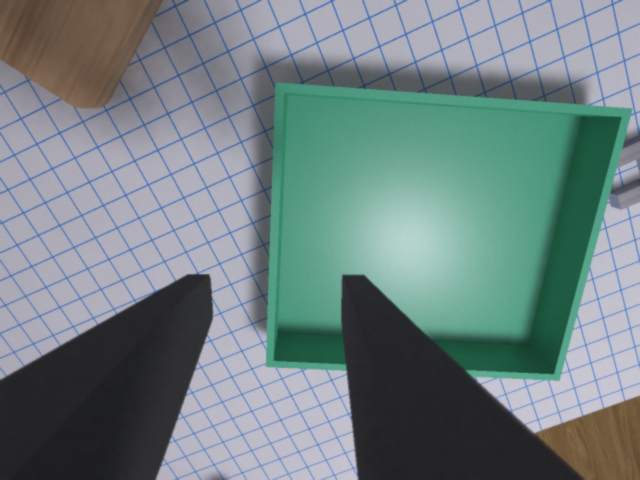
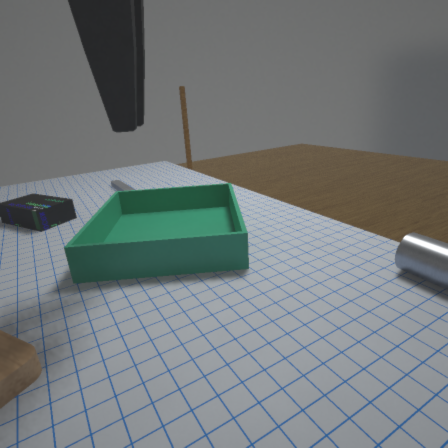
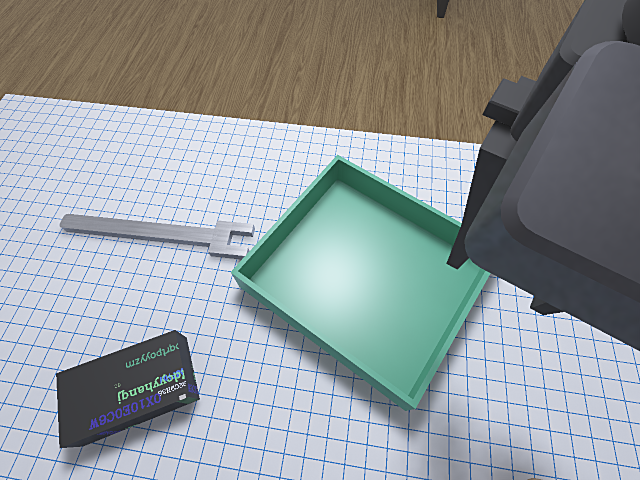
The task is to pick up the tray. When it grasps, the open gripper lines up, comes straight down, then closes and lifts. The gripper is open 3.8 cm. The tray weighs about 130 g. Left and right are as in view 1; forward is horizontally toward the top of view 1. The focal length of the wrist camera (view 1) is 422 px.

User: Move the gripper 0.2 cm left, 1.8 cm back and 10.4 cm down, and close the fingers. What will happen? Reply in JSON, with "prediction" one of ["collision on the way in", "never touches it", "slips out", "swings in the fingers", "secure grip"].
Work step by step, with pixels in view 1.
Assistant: Open fingertips: (254, 245) and (324, 245)
Their height above the table: 1.3 cm
Way in: clear.
The fingers overlap it by 2.0 cm from their tips.
Width at the pads: 0.4 cm
Once gripped, the pads press on it head-on.
Weight: about 130 g
Center of mass: (422, 235), 8.0 cm horizontally from the middle of where it's gripped
The pads can hold that.
Answer: {"prediction": "secure grip"}

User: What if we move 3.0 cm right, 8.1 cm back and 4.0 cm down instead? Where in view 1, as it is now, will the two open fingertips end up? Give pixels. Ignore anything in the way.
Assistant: (315, 425) and (400, 425)

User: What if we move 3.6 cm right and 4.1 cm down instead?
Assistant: (329, 251) and (426, 251)

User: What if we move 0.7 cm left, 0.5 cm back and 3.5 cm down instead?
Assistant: (214, 270) and (315, 270)

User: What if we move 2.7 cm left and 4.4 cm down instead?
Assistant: (168, 249) and (265, 249)
